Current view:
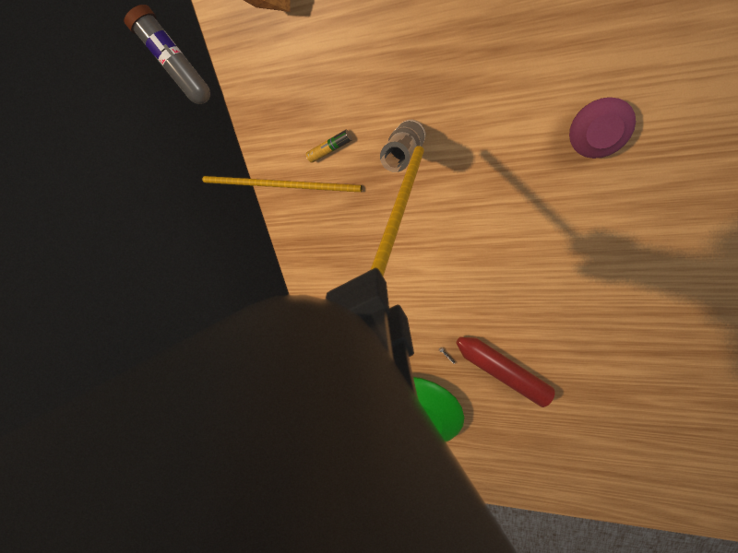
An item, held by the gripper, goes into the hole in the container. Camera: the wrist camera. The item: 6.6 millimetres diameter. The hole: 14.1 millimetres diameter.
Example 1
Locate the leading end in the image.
(419, 150)
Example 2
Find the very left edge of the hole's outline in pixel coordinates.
(384, 156)
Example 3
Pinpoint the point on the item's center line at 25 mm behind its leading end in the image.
(412, 169)
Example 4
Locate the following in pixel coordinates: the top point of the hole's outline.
(395, 146)
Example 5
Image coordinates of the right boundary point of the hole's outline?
(404, 158)
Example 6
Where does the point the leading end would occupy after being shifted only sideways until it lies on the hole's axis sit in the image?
(394, 157)
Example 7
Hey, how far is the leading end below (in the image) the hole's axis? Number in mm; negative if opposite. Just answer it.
-6
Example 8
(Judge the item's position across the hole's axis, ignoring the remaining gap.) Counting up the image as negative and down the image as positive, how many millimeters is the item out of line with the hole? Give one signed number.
-6 mm
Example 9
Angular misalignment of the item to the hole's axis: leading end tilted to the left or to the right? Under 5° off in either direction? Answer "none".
none
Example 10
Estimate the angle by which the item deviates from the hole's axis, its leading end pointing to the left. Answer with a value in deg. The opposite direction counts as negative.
-0.7
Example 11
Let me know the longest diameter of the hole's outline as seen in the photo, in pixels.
21 px
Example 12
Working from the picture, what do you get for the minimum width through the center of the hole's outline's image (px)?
20 px
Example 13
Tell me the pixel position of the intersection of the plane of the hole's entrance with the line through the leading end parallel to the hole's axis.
(419, 150)
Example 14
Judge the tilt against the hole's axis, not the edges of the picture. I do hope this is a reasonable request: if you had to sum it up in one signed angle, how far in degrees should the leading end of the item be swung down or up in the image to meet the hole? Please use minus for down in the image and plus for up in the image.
-13.0°
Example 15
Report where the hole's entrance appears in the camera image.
(394, 157)
